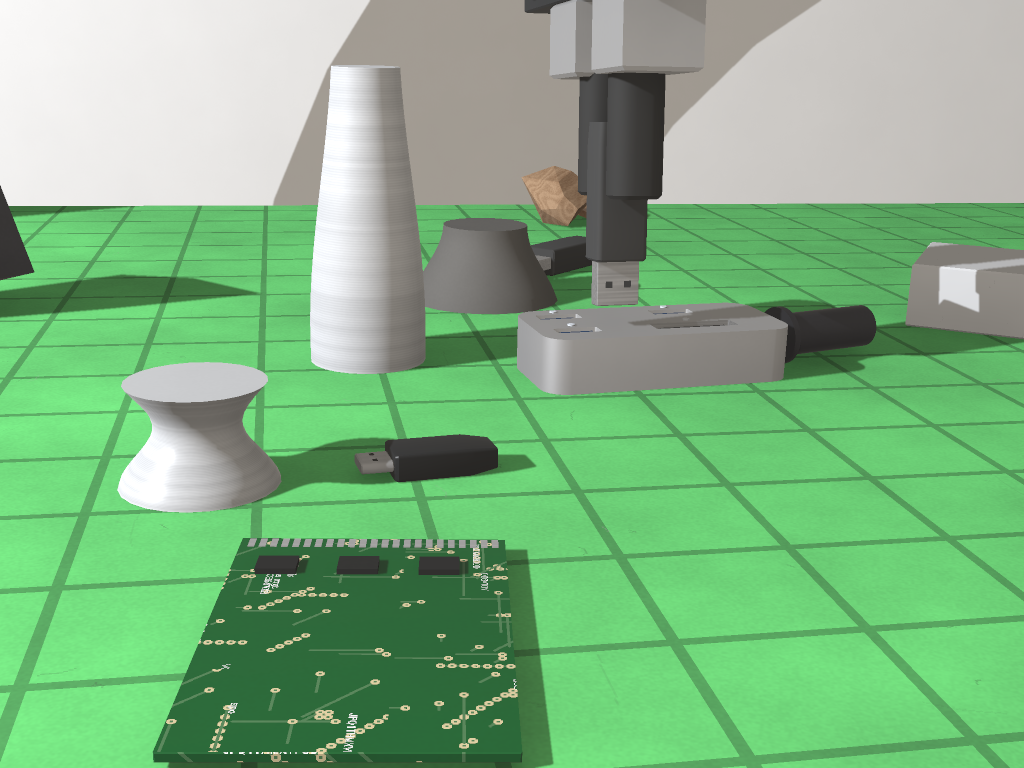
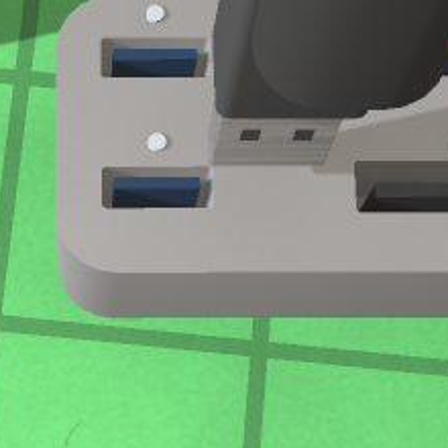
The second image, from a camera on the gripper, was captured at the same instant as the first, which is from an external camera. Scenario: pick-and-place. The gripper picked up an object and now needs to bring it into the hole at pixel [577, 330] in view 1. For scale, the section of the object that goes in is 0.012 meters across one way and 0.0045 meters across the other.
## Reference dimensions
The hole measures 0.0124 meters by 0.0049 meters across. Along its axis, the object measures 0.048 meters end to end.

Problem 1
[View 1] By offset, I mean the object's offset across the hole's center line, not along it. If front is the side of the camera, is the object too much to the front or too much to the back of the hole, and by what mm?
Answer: Too much to the back, 5 mm.

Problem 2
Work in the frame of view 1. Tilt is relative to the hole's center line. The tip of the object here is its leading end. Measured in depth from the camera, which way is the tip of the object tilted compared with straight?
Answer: Toward the camera

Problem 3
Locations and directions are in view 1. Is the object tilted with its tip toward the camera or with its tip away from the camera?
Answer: It's tilted 5° with its tip toward the camera.

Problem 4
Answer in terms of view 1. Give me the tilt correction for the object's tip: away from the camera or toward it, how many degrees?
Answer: Away from the camera, 5°

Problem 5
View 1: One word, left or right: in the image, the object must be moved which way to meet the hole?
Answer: left
